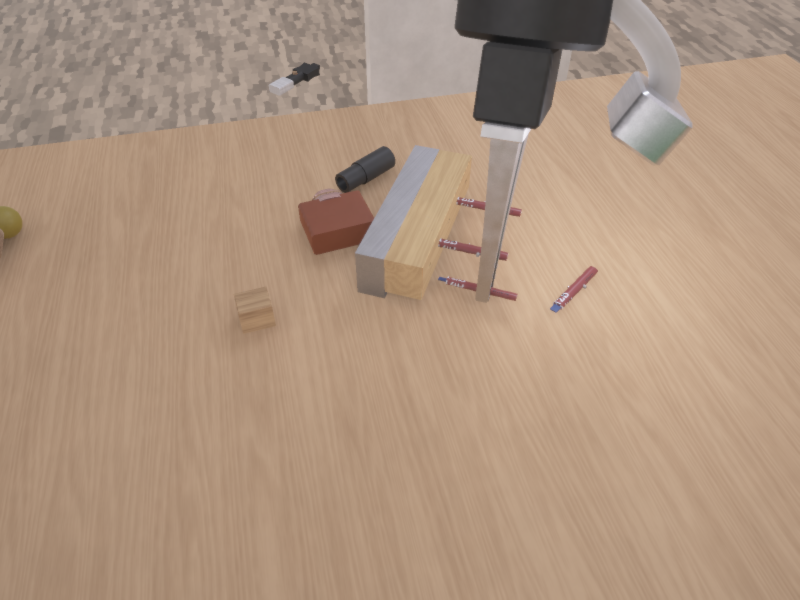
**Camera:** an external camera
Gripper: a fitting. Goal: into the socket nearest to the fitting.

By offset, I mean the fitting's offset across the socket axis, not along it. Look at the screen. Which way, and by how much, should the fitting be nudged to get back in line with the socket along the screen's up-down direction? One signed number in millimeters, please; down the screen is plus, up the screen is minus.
-5.8 mm
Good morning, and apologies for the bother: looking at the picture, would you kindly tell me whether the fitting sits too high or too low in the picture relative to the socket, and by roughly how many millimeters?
Too low, by 5.8 mm
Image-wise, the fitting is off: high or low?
Low
